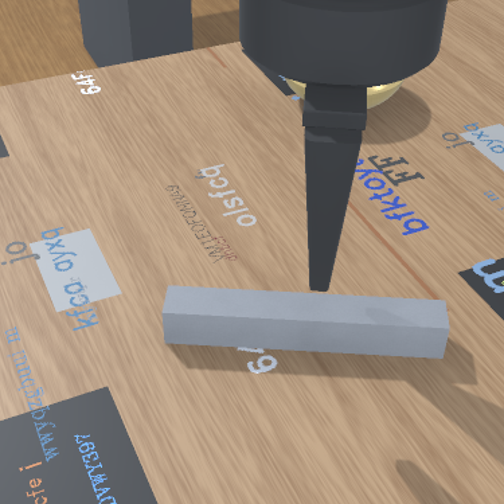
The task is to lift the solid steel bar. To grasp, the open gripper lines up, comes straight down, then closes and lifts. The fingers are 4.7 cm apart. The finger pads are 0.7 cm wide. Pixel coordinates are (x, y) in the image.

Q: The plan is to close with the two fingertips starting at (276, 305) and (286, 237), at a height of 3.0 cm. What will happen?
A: The fingers miss it, and close on air.
